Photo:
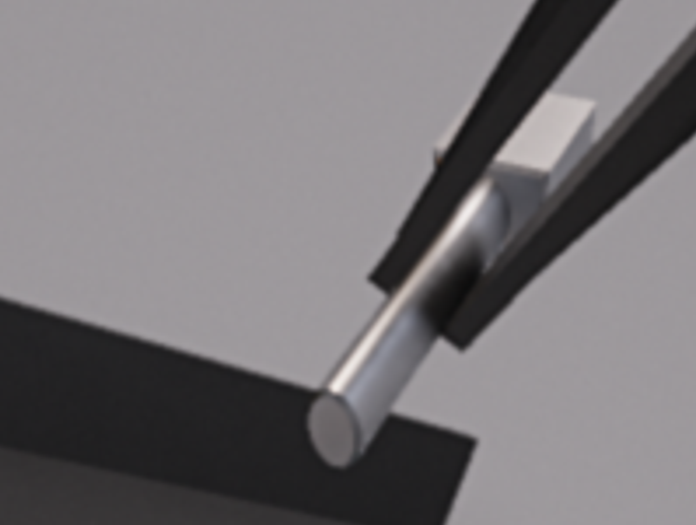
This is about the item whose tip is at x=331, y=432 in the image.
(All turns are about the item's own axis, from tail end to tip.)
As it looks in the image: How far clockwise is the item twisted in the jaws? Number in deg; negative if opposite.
-32
